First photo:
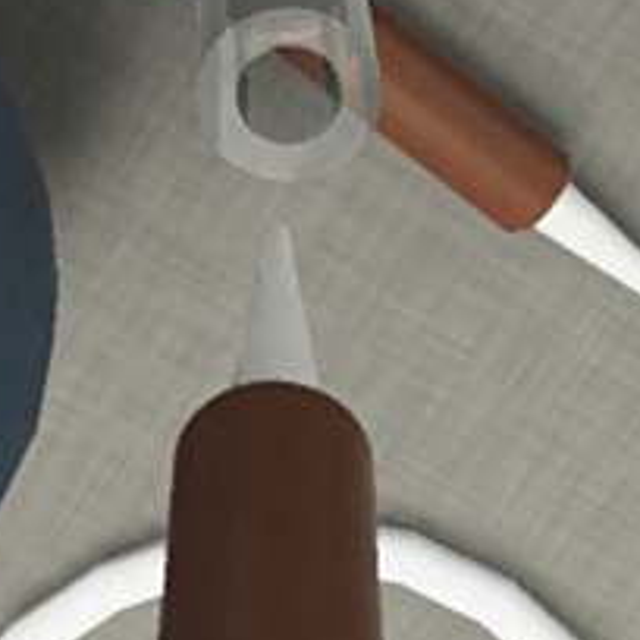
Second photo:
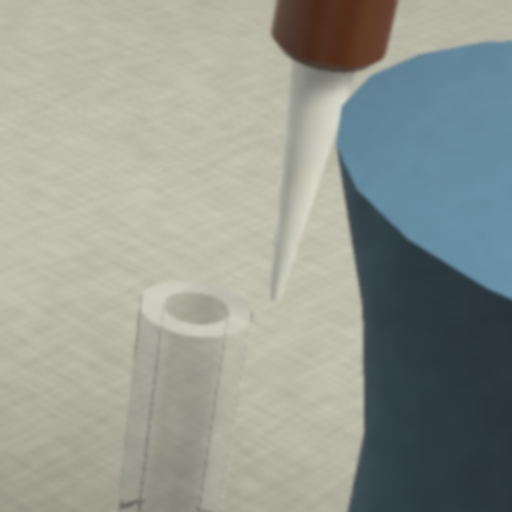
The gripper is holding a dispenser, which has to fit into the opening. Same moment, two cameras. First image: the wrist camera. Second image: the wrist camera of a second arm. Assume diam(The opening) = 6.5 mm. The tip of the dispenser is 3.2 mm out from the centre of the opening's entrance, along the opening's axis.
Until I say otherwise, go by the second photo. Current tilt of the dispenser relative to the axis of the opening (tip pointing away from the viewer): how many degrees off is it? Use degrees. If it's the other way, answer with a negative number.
2

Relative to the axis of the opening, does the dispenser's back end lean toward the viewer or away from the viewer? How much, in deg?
2 degrees toward

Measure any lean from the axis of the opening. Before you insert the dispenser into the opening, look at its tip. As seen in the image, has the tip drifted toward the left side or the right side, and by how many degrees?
The left side, 2 degrees

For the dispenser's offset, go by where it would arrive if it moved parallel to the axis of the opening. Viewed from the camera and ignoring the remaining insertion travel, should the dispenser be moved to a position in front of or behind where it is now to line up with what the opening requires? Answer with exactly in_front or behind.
behind

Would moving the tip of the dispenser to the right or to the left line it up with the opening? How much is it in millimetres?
7.4 mm left

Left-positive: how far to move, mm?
7.4 mm
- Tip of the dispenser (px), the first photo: (277, 232)
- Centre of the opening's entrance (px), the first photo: (289, 95)
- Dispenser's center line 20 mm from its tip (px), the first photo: (274, 412)
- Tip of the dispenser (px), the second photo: (275, 297)
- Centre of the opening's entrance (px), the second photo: (196, 308)
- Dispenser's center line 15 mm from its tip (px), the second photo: (305, 152)
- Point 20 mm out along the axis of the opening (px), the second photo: (223, 110)
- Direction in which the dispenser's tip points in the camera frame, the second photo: [-0.14, 0.73, 0.67]
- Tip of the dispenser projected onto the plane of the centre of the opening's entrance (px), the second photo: (270, 326)
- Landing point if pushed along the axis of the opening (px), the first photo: (276, 209)

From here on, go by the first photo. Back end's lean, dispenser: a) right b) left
b

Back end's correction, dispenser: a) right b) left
a
